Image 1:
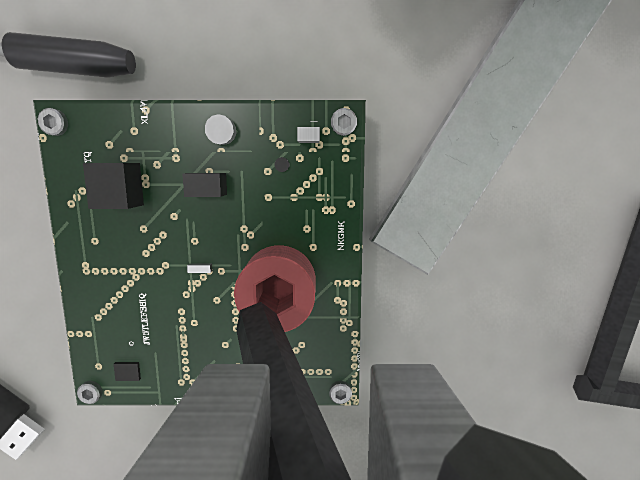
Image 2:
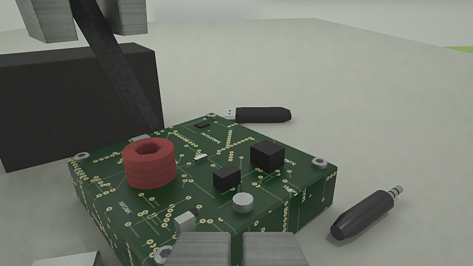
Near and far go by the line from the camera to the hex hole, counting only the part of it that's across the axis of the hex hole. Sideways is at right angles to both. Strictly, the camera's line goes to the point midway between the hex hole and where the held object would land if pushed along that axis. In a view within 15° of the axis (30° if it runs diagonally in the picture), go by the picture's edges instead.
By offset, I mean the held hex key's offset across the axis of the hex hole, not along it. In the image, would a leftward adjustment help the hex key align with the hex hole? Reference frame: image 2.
Yes
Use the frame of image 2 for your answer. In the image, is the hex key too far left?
No
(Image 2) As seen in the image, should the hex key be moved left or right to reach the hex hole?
Left
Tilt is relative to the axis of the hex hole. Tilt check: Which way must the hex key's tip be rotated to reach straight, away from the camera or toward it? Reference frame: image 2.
The tip must be rotated 4° toward the camera.
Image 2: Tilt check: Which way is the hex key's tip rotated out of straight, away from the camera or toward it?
The tip is rotated 4° away from the camera.
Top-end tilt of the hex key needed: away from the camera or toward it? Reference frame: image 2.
The top end needs tilting 4° away from the camera.
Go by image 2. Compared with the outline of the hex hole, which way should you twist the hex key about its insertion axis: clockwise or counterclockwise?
Twist it counterclockwise.
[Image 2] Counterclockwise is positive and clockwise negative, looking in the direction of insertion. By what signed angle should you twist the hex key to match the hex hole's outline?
+14°
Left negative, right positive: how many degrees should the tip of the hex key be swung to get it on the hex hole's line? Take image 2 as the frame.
-18°
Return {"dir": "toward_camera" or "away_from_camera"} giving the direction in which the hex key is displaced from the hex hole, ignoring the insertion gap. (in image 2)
{"dir": "away_from_camera"}
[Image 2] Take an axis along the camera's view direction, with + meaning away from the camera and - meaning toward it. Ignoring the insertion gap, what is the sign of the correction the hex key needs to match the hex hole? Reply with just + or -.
-
